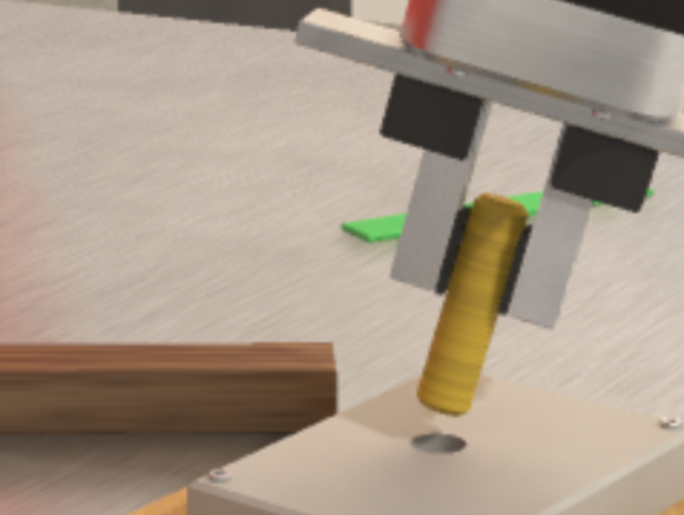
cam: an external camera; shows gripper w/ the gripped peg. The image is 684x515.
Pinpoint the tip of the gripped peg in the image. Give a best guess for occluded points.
[440, 409]
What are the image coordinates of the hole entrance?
[438, 443]
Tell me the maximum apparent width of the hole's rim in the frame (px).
57 px
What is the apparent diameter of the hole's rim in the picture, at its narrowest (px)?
20 px
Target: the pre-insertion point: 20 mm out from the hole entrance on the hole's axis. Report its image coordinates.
[438, 364]
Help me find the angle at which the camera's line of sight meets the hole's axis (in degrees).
69°
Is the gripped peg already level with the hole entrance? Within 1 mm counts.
no
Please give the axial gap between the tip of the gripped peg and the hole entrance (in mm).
7.6 mm
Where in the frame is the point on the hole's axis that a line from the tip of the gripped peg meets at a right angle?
[438, 413]
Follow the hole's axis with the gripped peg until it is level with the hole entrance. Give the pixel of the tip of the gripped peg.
[440, 438]
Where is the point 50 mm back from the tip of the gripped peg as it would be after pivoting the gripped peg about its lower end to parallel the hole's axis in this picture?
[442, 208]
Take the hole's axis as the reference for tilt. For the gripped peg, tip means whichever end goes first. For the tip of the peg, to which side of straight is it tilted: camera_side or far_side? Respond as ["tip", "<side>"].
["tip", "camera_side"]
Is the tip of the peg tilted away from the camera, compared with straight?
No
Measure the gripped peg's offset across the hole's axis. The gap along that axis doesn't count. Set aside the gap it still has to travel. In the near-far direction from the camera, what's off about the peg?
It's too far from the camera.
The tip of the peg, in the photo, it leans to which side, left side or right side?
left
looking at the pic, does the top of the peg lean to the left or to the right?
right
